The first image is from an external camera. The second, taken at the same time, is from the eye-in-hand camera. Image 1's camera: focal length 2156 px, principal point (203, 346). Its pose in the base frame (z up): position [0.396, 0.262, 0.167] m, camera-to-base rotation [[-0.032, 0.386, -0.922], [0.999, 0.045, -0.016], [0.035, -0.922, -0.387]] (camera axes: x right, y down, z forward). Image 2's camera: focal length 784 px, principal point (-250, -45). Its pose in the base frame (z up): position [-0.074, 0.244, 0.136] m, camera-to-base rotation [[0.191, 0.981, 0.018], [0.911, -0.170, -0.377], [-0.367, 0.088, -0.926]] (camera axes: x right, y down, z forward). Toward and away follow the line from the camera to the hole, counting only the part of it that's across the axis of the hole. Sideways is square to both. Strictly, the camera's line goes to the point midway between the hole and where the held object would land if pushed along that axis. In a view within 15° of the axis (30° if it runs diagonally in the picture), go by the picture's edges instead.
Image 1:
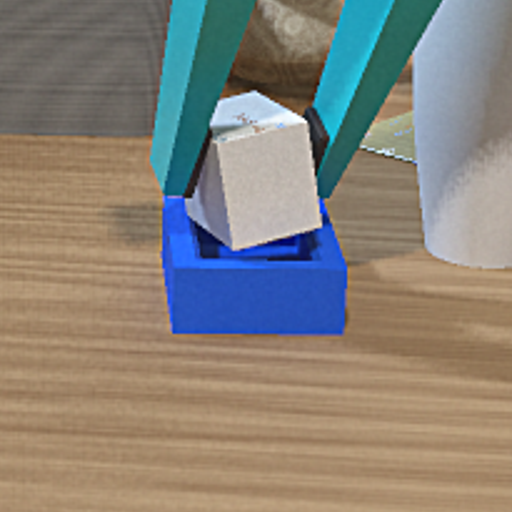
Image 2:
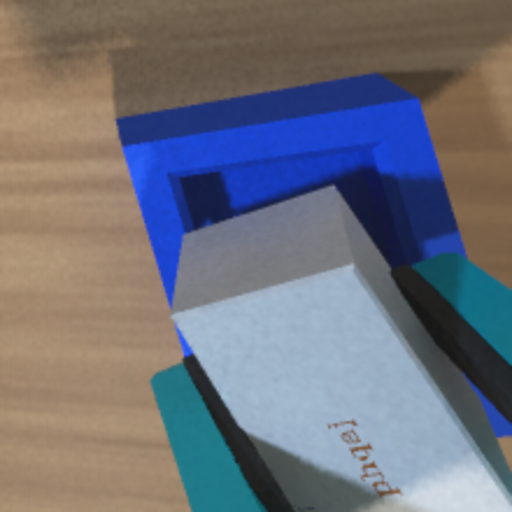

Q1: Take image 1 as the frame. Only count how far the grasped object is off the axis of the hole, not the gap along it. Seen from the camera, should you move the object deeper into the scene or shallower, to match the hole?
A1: Deeper
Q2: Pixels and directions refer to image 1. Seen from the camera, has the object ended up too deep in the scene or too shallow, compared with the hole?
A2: Too shallow
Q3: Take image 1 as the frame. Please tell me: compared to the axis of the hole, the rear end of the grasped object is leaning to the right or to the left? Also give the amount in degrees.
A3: 11 degrees left
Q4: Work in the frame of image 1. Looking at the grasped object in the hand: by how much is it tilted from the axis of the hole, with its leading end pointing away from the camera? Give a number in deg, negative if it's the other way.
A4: 0
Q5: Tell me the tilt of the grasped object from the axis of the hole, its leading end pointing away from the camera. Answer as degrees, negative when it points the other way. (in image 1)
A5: 0
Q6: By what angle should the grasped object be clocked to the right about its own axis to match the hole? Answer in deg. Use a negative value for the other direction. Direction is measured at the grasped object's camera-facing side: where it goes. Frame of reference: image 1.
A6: -16
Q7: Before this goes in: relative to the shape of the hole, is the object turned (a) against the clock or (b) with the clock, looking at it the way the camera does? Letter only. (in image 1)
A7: a
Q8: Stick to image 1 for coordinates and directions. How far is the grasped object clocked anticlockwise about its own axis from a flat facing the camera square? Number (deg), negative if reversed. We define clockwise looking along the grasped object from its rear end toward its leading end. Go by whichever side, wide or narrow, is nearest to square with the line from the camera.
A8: 18
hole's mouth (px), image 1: (251, 231)
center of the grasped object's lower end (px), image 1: (253, 222)
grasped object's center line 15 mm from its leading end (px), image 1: (242, 151)
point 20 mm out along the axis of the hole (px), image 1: (256, 136)
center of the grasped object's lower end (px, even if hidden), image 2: (320, 309)
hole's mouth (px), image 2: (308, 281)
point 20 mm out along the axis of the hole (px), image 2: (364, 371)
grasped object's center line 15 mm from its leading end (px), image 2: (331, 376)
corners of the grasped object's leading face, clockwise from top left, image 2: (188, 235), (331, 188), (472, 394), (309, 424)
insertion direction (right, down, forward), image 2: [0.37, -0.09, 0.93]
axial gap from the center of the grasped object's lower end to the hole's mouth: 2.6 mm
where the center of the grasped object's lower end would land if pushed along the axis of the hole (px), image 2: (314, 298)
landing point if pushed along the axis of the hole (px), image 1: (252, 235)
